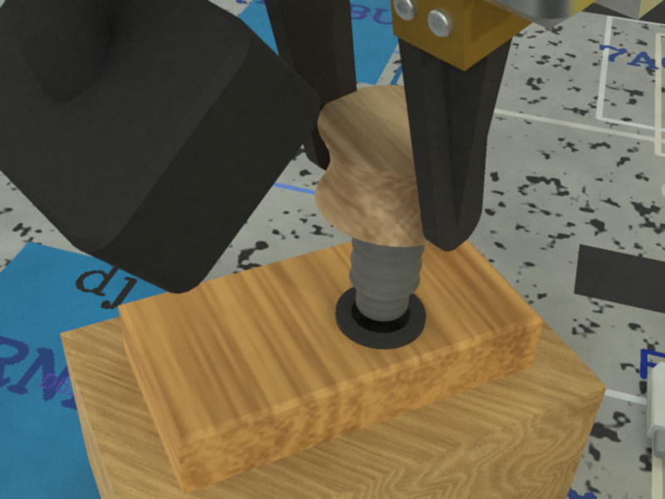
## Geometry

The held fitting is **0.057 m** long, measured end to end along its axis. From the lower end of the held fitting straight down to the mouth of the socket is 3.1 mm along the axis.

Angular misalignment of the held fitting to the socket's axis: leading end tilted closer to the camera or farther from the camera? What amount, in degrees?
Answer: 0°
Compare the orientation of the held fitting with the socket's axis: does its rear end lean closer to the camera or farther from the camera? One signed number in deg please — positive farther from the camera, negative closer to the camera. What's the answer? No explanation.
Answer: 0
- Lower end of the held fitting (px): [381, 303]
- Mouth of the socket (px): [380, 311]
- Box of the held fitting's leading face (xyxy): [356, 286, 406, 321]
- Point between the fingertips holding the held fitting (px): [391, 198]
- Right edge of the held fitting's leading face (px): [406, 306]
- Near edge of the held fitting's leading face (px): [379, 320]
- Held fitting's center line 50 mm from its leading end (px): [397, 151]
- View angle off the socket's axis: 47°
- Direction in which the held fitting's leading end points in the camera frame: [-0.04, 0.77, 0.63]
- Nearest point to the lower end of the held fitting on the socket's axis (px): [381, 303]
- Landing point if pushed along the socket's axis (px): [380, 311]
